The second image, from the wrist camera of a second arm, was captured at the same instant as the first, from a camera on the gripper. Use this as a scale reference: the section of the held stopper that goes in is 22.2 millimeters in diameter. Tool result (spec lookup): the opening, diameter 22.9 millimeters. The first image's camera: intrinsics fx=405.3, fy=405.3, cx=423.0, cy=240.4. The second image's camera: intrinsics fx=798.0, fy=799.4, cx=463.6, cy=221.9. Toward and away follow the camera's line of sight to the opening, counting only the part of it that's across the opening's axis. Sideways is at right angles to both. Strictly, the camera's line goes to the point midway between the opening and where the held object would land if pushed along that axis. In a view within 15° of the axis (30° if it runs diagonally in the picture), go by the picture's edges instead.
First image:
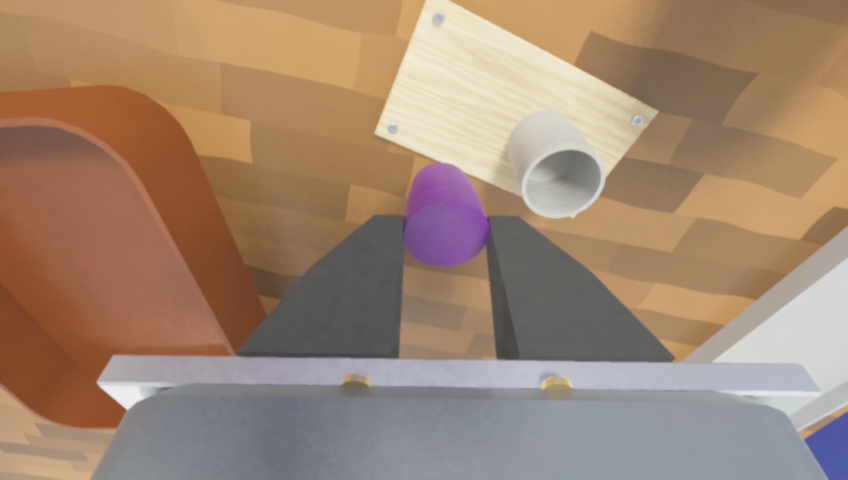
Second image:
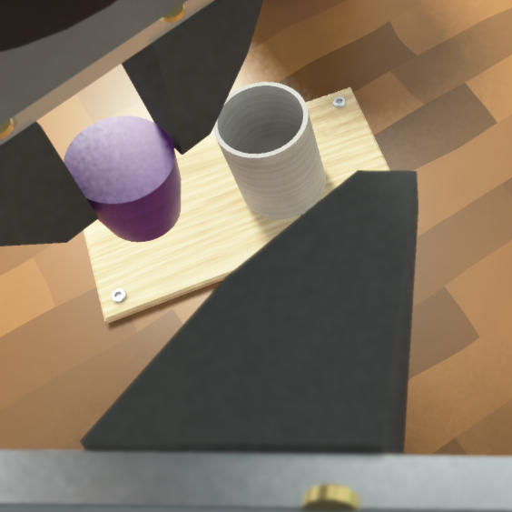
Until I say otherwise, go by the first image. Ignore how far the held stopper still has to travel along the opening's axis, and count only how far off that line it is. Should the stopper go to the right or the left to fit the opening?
It should go to the right.

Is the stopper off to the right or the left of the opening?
It's off to the left.

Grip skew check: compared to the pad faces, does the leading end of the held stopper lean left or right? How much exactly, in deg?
4 deg left

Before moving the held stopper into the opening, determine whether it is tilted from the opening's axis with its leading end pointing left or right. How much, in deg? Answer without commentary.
2 deg left

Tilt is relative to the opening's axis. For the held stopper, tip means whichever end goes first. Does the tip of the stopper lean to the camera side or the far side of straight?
It leans to the camera side, by 7°.
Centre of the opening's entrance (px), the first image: (563, 183)
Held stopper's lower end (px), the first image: (439, 187)
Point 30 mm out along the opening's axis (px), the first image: (593, 240)
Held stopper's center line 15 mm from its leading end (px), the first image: (444, 217)
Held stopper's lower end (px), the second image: (143, 210)
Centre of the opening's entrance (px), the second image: (260, 118)
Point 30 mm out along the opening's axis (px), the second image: (231, 40)
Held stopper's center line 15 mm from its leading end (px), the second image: (128, 177)
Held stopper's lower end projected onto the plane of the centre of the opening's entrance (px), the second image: (145, 212)
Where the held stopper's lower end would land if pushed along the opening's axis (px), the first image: (439, 185)
